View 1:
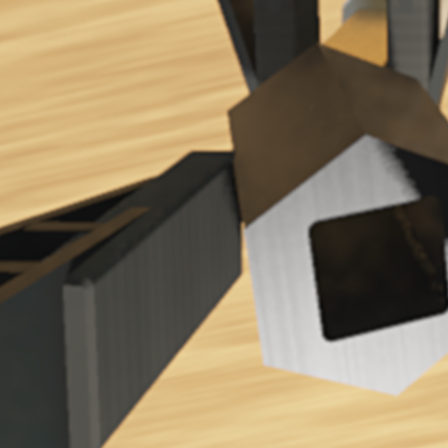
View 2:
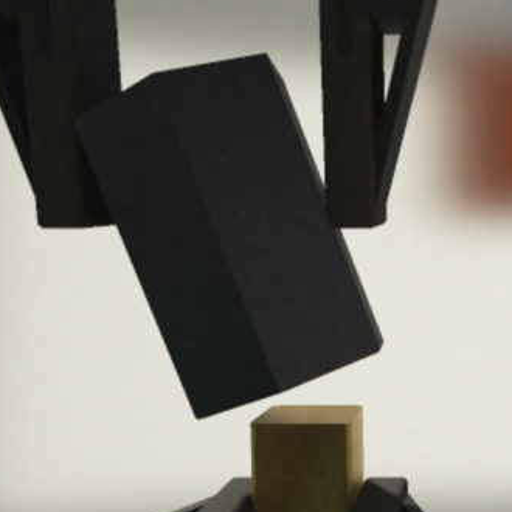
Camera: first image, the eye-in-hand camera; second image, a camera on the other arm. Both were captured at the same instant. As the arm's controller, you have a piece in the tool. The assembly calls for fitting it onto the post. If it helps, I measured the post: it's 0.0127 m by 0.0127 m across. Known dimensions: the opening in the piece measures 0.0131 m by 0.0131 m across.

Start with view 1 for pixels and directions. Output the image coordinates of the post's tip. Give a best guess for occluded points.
[326, 129]
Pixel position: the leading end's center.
[330, 143]
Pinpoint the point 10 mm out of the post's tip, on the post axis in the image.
[307, 154]
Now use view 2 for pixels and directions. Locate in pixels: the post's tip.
[309, 414]
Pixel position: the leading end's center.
[297, 379]
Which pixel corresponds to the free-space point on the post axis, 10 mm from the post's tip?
[307, 338]
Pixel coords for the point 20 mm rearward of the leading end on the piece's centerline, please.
[240, 236]
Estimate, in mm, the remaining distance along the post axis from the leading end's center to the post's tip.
4.5 mm
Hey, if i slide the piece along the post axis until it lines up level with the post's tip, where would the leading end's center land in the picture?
[297, 413]
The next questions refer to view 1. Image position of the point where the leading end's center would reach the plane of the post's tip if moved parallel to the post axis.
[338, 132]
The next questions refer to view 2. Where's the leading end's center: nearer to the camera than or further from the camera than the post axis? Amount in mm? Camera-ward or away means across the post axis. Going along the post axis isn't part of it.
Further, 0.8 mm
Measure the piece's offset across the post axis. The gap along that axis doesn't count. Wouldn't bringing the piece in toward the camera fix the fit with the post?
Yes
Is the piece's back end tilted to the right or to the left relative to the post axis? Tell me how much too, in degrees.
Left, 20°
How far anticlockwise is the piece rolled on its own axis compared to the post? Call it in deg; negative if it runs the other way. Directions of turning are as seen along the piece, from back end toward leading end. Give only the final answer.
5
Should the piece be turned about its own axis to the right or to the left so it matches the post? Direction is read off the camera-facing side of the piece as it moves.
Left
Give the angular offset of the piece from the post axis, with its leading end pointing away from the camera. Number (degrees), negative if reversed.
-5
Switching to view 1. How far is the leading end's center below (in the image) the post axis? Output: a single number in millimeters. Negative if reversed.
0.5
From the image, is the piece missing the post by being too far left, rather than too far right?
No
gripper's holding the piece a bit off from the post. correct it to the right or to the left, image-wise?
to the left
